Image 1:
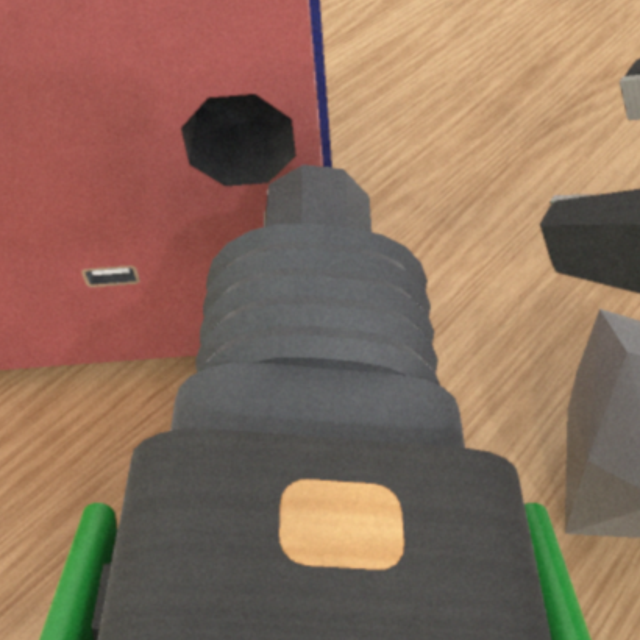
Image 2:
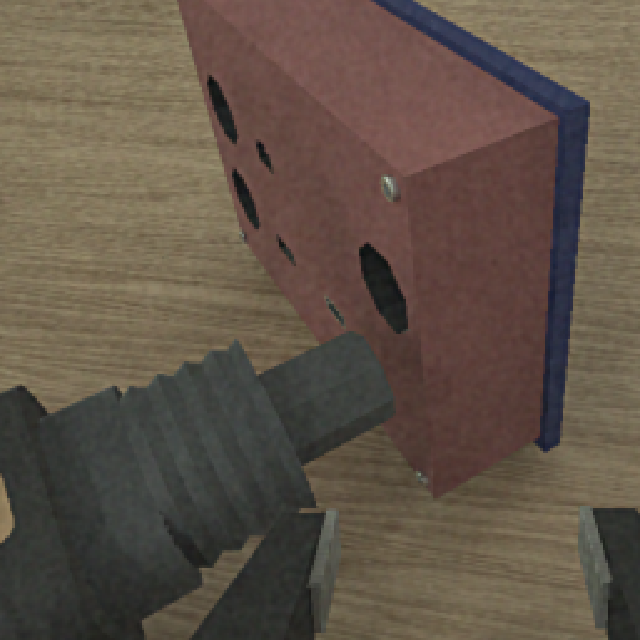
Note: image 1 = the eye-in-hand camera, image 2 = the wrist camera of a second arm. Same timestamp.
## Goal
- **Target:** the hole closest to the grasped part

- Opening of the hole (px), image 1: (239, 142)
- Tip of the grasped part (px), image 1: (316, 202)
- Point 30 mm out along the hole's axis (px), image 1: (233, 231)
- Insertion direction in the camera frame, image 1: [-0.03, -0.67, 0.74]
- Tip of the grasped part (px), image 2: (374, 371)
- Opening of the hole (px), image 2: (382, 288)
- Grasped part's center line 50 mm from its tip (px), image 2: (175, 473)
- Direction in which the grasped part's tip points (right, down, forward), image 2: [0.85, -0.40, 0.35]
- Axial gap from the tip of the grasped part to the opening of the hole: 12.7 mm
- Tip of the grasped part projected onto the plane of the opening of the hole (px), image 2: (418, 349)
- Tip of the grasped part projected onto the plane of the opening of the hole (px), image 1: (314, 167)
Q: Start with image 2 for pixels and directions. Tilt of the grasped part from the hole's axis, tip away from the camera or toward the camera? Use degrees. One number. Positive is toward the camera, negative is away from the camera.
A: +3.8
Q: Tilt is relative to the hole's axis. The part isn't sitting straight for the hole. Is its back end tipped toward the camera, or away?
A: Away
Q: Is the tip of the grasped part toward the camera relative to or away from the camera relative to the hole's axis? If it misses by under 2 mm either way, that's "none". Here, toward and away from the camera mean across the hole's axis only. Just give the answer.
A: Toward
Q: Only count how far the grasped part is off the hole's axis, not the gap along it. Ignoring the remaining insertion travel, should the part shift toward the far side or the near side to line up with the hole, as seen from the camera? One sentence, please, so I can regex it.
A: It should shift toward the far side.
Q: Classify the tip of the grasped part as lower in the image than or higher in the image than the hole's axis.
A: Lower
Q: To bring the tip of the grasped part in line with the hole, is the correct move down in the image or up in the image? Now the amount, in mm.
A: Up, 18.0 mm
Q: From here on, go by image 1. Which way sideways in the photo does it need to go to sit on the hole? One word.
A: left
